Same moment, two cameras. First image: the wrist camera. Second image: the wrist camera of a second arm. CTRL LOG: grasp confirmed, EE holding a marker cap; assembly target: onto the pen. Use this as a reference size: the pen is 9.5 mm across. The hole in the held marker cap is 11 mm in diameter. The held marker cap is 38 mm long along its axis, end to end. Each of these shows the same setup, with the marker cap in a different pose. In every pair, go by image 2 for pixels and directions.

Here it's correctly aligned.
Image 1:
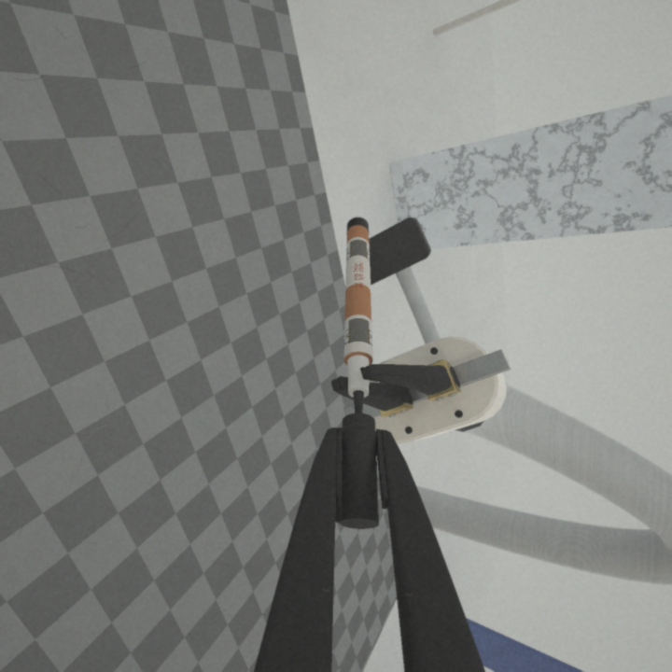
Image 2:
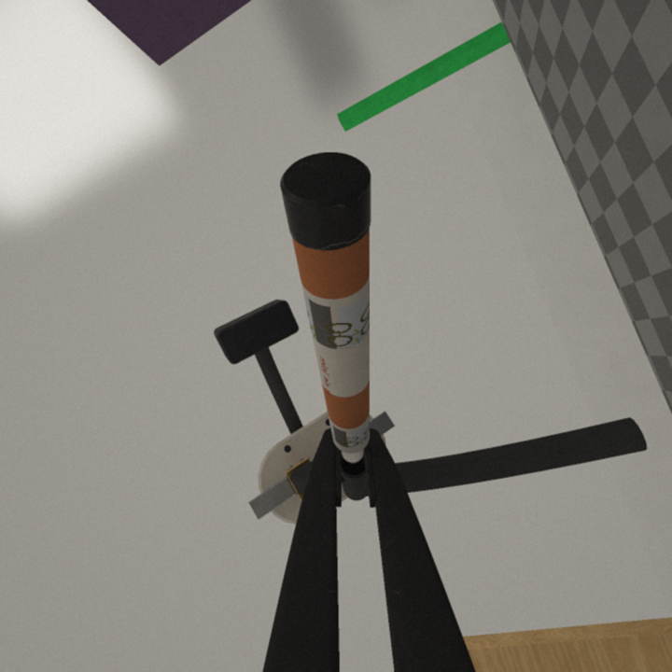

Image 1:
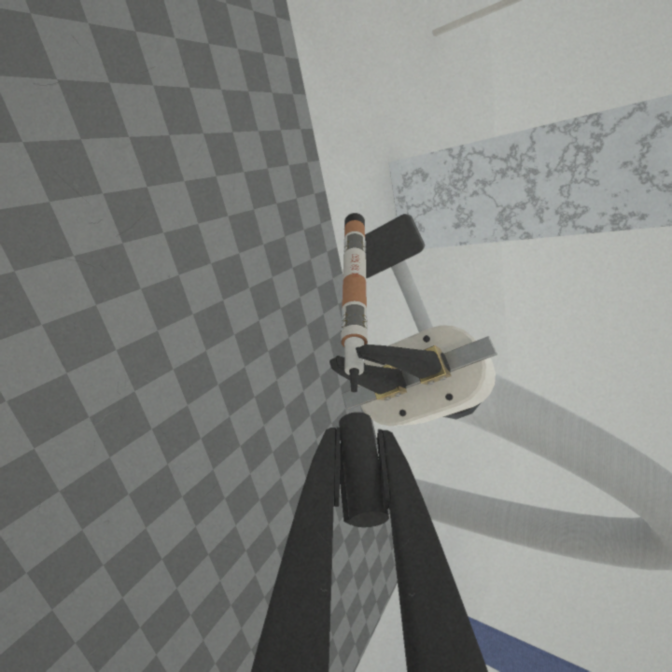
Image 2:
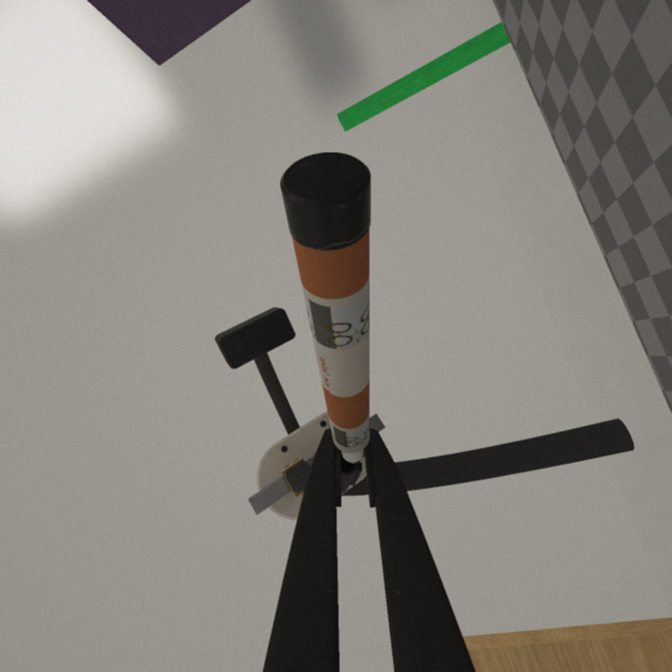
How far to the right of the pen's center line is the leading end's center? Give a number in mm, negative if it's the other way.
-3.5

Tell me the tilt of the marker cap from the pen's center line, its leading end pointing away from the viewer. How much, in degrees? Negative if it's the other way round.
-2.5

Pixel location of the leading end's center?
[345, 460]

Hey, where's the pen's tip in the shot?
[353, 460]

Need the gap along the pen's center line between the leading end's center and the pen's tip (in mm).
18.7 mm
